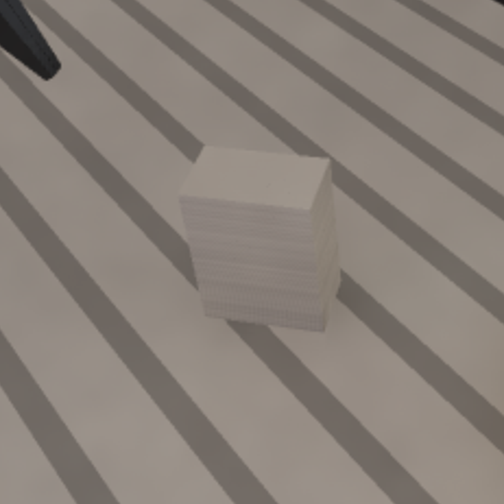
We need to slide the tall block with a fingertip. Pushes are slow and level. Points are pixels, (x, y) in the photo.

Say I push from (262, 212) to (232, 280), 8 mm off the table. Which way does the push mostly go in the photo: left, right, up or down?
down

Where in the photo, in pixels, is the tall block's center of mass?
(264, 240)

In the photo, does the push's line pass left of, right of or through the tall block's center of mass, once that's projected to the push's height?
Left of it

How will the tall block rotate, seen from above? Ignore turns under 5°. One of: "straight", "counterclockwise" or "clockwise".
counterclockwise
